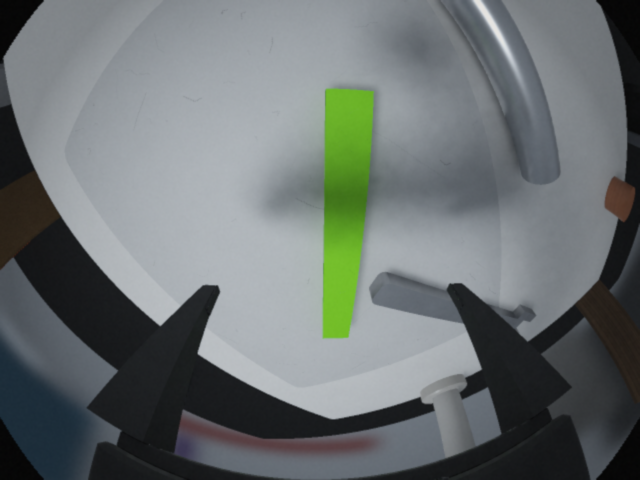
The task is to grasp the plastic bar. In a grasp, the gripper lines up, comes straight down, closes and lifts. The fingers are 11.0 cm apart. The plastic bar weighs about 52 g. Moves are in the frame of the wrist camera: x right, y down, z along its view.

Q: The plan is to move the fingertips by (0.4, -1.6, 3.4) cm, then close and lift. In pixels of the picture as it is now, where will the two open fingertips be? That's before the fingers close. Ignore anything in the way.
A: (249, 250) and (426, 250)

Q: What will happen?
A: The fingers miss it, and close on air.

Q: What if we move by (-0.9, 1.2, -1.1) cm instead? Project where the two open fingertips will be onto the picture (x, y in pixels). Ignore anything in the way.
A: (194, 318) and (441, 318)

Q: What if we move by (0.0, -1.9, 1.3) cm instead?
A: (229, 247) and (436, 248)
